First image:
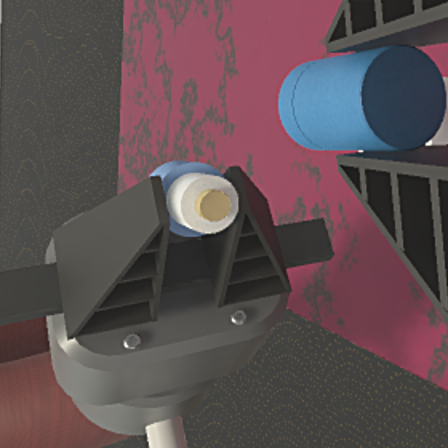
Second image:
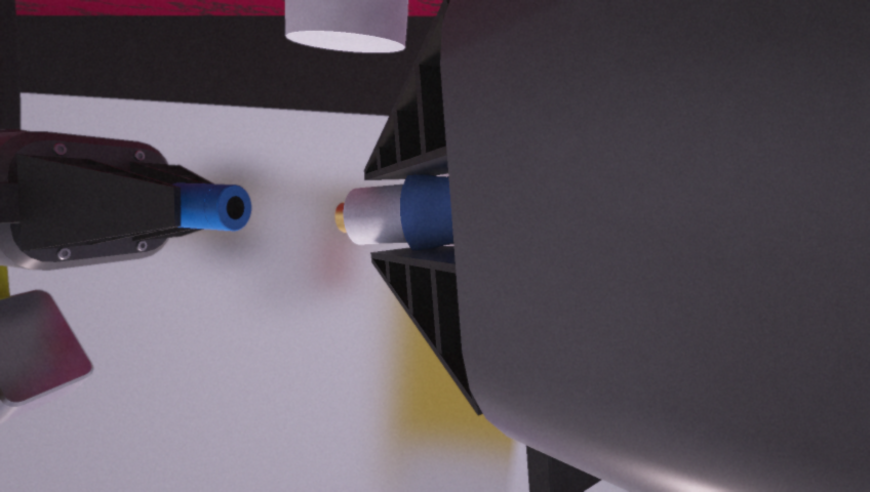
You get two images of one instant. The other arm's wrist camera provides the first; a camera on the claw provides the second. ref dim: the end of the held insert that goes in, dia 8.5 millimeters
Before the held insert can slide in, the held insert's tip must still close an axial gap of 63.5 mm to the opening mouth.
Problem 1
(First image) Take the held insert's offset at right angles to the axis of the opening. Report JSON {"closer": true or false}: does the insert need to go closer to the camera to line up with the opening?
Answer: {"closer": true}
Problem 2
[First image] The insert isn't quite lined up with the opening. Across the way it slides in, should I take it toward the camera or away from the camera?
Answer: toward
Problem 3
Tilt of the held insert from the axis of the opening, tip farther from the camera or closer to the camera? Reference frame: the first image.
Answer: closer
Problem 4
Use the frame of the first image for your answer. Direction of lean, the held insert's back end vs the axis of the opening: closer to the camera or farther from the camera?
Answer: farther
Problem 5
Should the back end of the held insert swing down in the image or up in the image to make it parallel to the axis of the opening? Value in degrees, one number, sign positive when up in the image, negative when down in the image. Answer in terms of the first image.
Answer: -1
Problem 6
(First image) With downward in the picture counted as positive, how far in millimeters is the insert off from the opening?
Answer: +23.6 mm
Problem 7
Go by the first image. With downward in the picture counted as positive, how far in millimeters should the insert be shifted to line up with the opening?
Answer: -23.6 mm
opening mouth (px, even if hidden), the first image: (319, 105)
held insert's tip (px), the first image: (215, 205)
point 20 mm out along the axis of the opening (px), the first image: (275, 109)
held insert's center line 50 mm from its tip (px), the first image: (174, 193)
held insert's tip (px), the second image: (343, 217)
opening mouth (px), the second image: (235, 207)
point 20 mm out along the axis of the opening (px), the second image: (277, 210)
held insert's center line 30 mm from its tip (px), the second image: (442, 211)
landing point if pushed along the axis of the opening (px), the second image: (180, 208)
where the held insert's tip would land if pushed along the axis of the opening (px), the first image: (332, 226)
